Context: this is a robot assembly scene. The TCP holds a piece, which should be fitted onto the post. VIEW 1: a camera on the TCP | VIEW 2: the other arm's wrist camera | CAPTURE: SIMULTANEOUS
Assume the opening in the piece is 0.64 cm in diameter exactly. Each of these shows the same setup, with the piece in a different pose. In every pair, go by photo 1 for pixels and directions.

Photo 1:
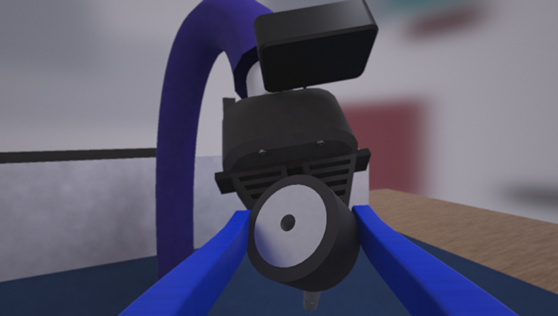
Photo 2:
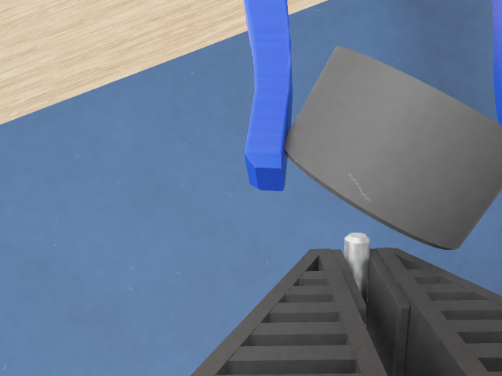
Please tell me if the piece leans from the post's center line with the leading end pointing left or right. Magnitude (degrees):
28° right

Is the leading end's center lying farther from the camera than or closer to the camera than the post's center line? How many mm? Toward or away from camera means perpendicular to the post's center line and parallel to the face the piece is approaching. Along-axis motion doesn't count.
4.0 mm farther

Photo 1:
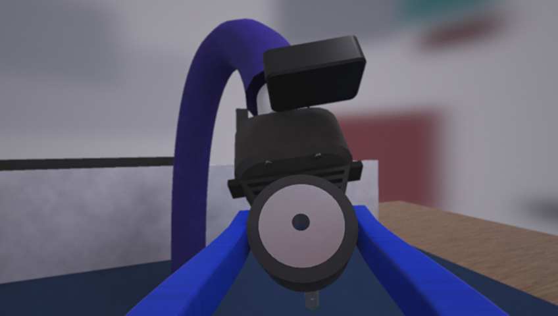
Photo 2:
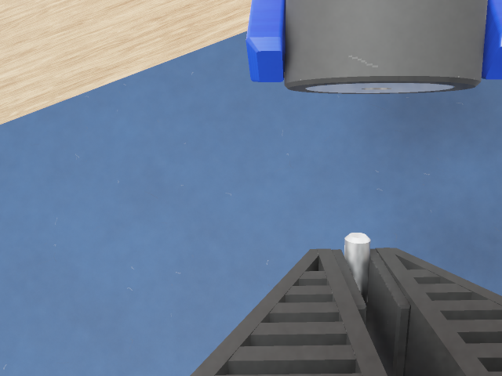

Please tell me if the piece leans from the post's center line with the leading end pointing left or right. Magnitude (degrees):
0°

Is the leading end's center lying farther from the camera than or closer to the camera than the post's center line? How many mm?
6.2 mm closer

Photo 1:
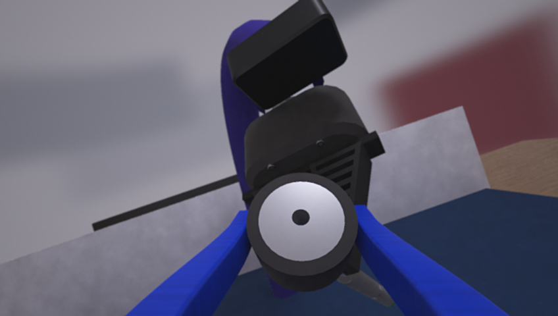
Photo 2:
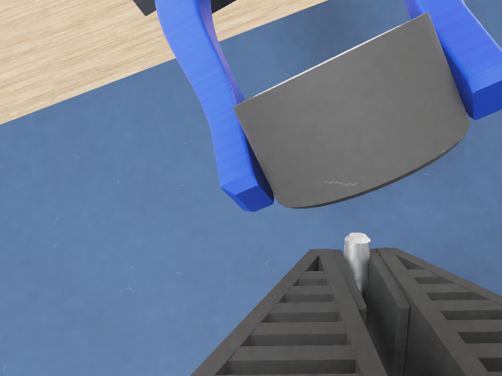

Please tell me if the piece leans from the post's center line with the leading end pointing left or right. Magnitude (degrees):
25° left

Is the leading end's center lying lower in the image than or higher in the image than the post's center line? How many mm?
3.1 mm higher

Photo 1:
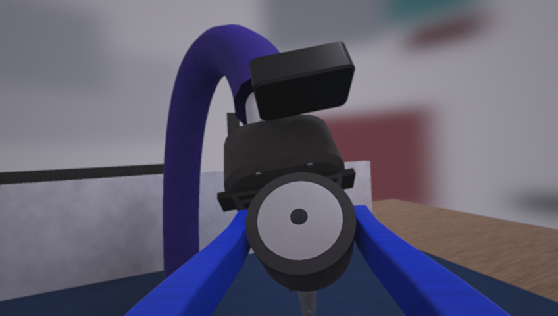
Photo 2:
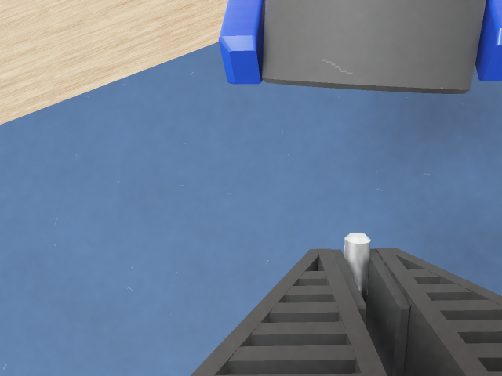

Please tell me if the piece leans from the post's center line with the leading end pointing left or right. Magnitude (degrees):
4° right

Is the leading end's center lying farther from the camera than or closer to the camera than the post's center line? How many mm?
1.3 mm farther

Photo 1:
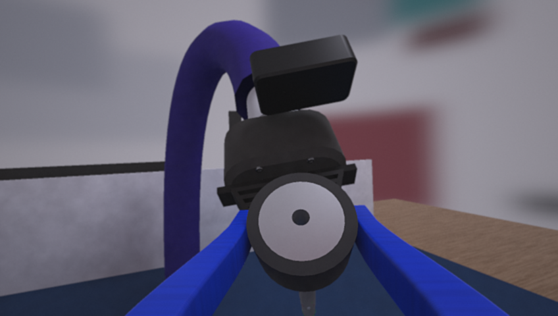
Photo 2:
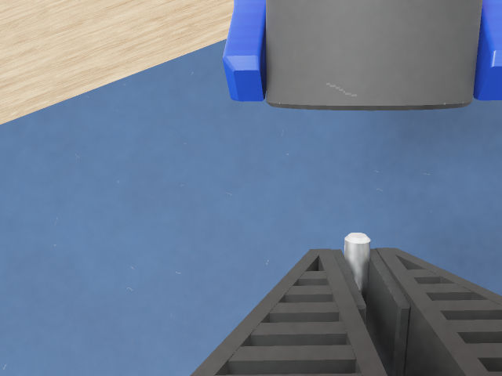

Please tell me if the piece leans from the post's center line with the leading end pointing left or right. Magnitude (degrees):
0°

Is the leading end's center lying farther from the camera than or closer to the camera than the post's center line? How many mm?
0.0 mm

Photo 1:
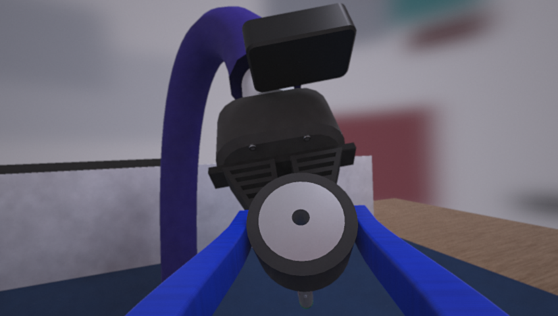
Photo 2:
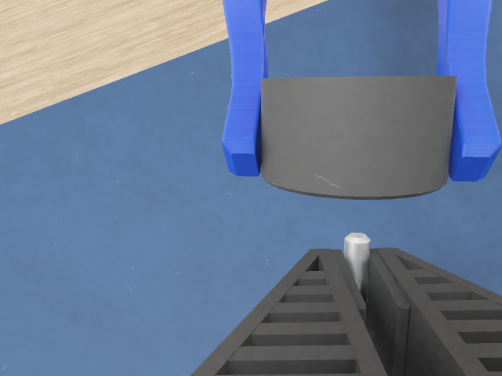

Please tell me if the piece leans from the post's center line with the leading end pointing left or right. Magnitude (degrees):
0°

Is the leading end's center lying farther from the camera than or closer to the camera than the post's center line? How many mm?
5.0 mm closer
